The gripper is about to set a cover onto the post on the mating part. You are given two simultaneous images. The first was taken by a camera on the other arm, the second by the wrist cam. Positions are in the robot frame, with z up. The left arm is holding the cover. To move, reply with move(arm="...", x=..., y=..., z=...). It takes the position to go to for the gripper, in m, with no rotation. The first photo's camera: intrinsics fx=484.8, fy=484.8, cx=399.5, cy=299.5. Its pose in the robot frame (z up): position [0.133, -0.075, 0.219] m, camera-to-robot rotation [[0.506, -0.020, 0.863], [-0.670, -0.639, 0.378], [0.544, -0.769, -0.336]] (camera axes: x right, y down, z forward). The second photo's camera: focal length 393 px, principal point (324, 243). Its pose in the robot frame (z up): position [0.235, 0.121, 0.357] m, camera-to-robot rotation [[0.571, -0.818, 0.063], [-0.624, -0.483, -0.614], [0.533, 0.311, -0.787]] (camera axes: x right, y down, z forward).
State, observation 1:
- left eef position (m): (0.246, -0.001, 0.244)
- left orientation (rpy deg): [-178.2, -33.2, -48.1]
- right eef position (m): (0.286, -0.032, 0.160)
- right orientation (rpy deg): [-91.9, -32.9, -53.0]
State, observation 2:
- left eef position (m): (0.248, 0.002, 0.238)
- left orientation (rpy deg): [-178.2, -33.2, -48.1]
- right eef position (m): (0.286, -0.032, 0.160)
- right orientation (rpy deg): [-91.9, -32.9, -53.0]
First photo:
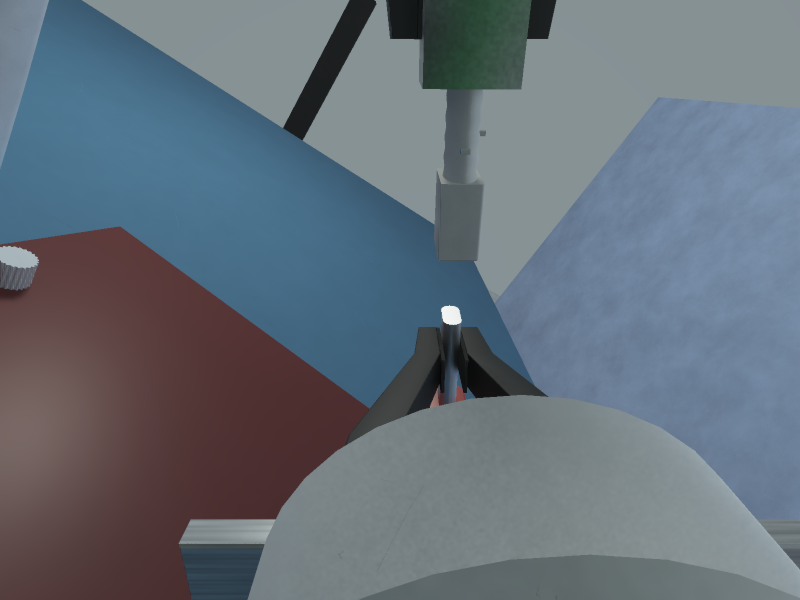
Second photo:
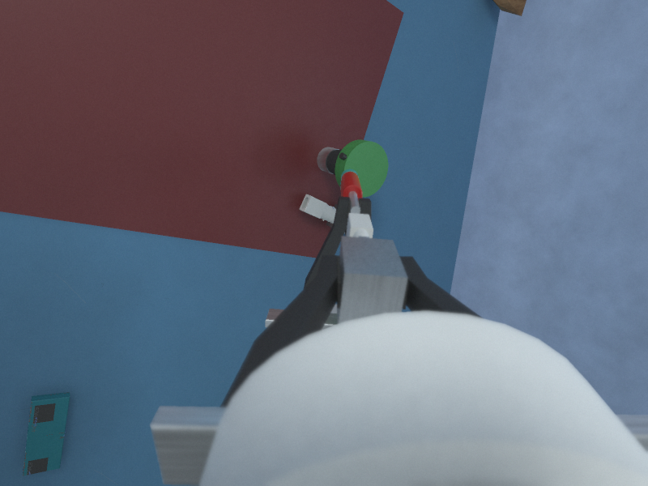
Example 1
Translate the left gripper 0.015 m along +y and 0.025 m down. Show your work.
Now at (0.248, 0.002, 0.238)
Move by (0.000, 0.015, -0.025)
x: 0.248 + 0.000 = 0.248
y: 0.002 + 0.015 = 0.017
z: 0.238 - 0.025 = 0.213
Answer: move(arm="left", x=0.248, y=0.017, z=0.213)
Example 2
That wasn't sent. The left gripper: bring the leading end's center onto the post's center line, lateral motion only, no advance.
move(arm="left", x=0.248, y=0.002, z=0.238)
